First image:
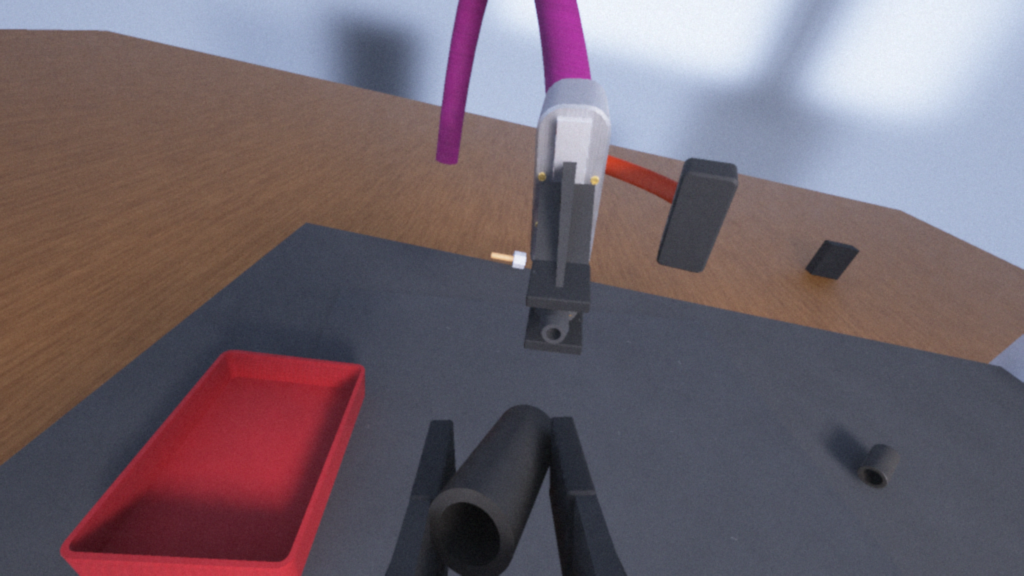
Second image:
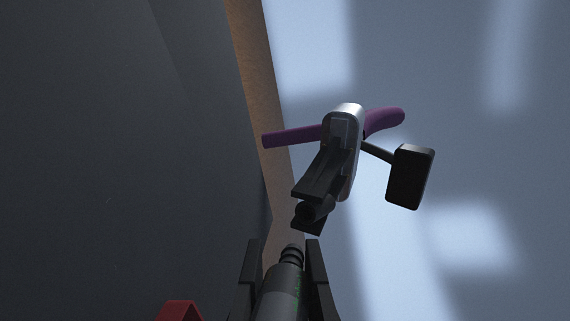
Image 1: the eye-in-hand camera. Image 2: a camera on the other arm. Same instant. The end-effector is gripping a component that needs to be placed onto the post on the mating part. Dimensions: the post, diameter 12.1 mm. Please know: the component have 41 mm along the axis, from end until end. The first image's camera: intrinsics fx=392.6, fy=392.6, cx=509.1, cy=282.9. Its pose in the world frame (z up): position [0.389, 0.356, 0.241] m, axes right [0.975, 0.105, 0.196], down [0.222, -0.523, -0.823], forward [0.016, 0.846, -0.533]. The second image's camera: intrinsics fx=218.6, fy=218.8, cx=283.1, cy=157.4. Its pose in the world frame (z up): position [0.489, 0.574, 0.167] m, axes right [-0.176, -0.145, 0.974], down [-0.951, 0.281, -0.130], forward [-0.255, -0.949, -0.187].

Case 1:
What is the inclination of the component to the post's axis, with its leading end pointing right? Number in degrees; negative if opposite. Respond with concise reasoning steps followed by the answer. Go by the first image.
Leading end at (527, 434)
30 mm back along its center line: (490, 497)
If it were straight, that would be at (512, 546)
The difference has a component of 26.6 px left
At about 4.6 px/mm, that's 26.6 / 4.6 = 5.8 mm
Its back end leans asin(5.8 / 30) = 11° that way, so its leading end points right
Answer: +11

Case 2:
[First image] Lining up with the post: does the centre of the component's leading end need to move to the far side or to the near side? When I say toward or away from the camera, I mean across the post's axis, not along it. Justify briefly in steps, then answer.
The first image: leading end at (527, 434), post at (553, 334)
The second image: leading end at (305, 213), post at (293, 251)
Let g be the gap along the axis, d the offset away from the first image's camera, and s the offset to the right in the first image
s ≈ -5.1 mm
In the first image it looks 29.2 mm out along the axis: 0.6 g + 0.8 d + 0.02 s = 29.2
In the second image it looks 2.5 mm across the axis (right is positive): -0.99 d - 0.17 s = 2.5
Solving: g = 51.0 mm, d = -1.6 mm
Answer: Far side

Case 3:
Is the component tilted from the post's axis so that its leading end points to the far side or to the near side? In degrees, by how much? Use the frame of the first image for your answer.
Far side, 23°
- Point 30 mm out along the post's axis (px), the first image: (548, 388)
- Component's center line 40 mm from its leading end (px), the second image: (325, 203)
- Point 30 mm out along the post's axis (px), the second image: (299, 221)
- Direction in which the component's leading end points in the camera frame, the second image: [-0.54, 0.01, -0.84]
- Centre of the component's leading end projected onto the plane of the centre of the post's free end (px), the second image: (296, 260)
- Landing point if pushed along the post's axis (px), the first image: (541, 329)
